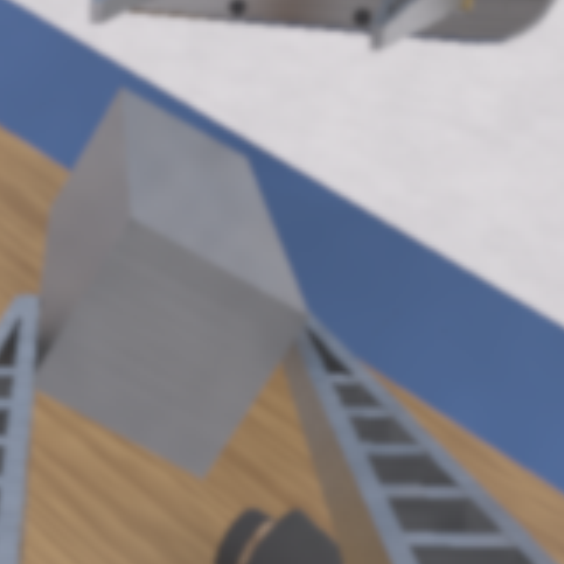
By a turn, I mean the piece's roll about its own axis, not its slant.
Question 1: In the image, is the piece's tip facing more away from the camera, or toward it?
away

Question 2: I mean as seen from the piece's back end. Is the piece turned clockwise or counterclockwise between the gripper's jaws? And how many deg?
clockwise, 28°
